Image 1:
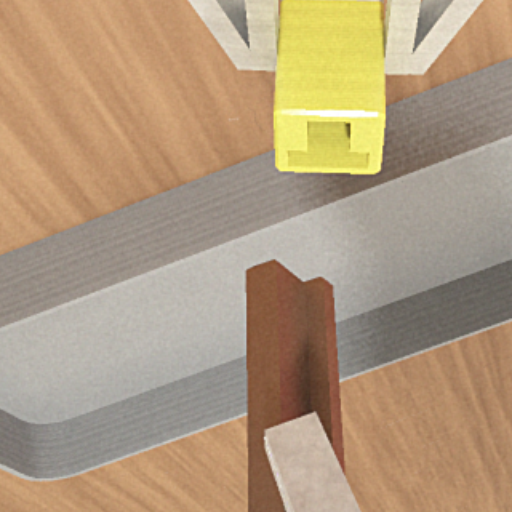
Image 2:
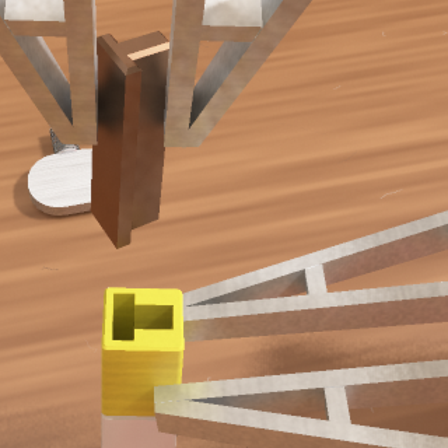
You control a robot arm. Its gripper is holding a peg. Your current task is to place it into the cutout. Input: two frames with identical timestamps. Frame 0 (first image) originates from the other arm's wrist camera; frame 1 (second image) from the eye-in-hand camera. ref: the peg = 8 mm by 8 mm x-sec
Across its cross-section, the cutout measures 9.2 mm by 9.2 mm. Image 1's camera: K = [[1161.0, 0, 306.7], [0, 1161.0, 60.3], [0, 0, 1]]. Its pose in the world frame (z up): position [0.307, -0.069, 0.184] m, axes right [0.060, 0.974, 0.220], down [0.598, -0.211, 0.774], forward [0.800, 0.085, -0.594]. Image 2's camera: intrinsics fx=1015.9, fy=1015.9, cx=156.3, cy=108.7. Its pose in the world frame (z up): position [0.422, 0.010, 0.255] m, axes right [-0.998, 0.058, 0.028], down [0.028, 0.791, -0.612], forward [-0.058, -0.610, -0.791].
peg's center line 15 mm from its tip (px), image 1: (285, 414)
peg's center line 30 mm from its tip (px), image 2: (137, 62)
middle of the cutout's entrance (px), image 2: (143, 316)
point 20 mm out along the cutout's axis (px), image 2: (147, 220)
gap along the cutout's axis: 14.9 mm
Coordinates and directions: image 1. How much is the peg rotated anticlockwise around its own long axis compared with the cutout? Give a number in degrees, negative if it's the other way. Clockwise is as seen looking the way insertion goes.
30
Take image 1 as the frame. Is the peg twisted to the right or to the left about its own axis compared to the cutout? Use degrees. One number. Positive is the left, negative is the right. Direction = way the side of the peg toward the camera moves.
30
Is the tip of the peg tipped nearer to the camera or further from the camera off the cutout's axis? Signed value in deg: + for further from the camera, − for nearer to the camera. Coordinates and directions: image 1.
1
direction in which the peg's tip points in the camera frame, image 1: [-0.04, -0.77, 0.63]
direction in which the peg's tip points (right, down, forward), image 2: [-0.06, 0.74, 0.67]
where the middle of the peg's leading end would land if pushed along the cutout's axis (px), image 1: (287, 156)
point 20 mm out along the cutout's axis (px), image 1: (324, 311)
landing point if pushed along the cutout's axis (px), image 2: (126, 293)
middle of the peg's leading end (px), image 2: (128, 222)
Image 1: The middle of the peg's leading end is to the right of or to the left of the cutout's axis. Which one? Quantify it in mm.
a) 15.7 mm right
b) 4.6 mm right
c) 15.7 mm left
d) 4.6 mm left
d
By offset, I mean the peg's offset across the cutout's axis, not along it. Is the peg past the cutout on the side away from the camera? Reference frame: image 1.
Yes
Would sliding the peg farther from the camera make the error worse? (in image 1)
Yes
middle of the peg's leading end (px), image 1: (281, 276)
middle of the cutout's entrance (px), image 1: (328, 145)
